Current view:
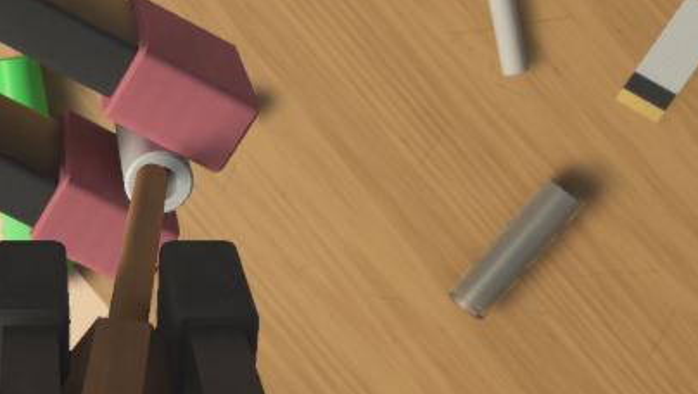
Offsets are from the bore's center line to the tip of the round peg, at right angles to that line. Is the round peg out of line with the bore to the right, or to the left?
left
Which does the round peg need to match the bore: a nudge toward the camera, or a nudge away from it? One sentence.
It needs a nudge away from the camera.
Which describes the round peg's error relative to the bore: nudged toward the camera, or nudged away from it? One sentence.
It's nudged toward the camera.
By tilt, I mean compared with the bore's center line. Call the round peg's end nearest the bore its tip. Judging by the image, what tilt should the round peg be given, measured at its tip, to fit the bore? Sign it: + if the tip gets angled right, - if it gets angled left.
-8°
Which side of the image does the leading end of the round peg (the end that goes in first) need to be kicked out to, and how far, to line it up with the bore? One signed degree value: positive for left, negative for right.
8°
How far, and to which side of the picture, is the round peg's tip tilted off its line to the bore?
8° to the right
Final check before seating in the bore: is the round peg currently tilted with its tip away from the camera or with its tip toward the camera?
It is tilted with its tip 3° away from the camera.
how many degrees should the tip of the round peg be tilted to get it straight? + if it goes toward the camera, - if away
+3°
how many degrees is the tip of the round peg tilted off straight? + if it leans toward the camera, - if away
-3°
